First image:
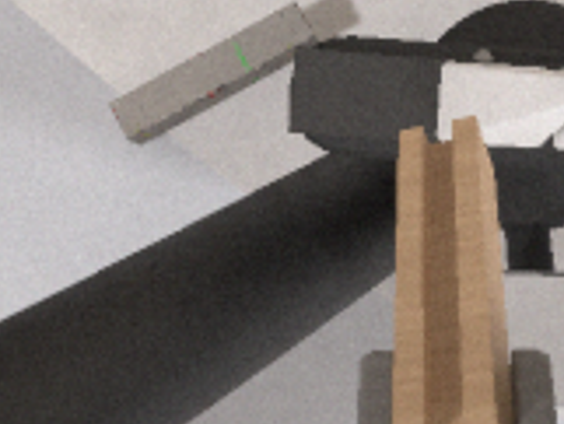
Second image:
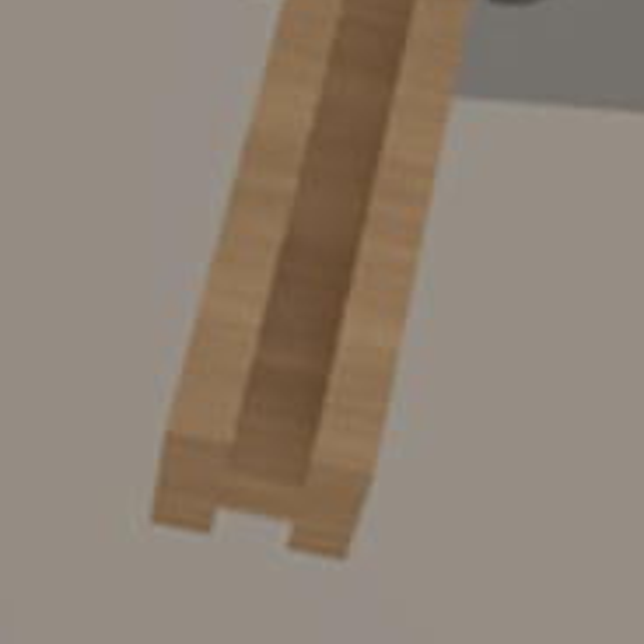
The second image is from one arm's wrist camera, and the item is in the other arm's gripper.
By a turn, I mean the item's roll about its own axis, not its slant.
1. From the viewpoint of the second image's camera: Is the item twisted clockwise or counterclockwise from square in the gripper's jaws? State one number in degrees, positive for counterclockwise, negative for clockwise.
-15.4
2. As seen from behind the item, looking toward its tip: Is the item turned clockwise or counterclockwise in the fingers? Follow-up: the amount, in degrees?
counterclockwise, 15.4°
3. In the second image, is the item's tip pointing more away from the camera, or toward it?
toward
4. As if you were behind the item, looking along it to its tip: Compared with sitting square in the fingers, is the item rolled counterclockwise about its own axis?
yes
